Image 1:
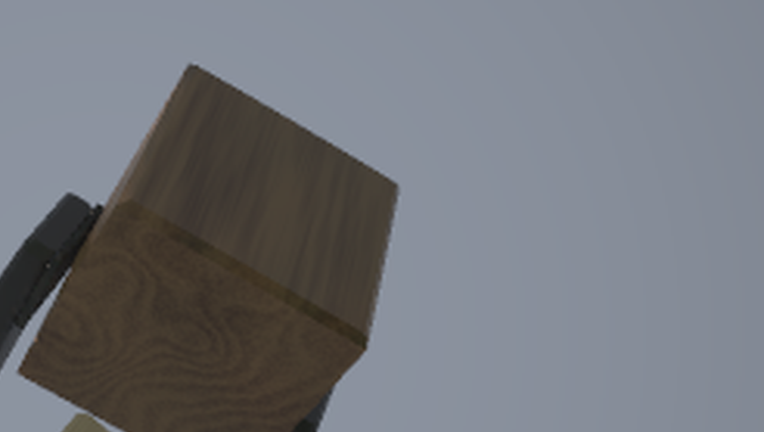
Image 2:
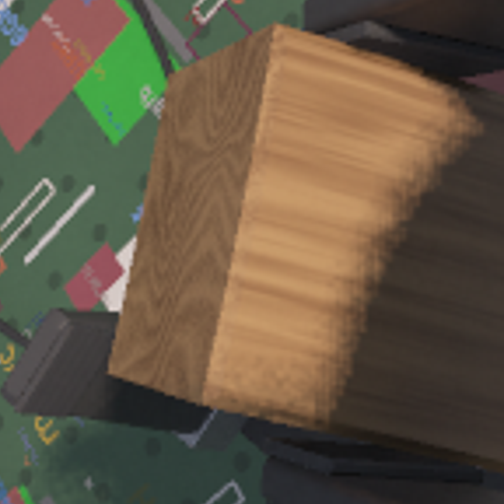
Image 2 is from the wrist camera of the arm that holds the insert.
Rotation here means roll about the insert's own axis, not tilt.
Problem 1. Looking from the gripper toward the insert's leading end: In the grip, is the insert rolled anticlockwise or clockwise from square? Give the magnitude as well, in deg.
Clockwise, 7°
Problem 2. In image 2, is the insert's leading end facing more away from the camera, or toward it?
Away
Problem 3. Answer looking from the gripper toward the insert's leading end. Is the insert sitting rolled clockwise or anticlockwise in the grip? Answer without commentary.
Clockwise
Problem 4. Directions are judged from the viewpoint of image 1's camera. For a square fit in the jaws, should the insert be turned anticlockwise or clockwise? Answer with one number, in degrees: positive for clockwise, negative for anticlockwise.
7
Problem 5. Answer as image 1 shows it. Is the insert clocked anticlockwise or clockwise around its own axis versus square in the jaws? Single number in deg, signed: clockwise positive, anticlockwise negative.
-7
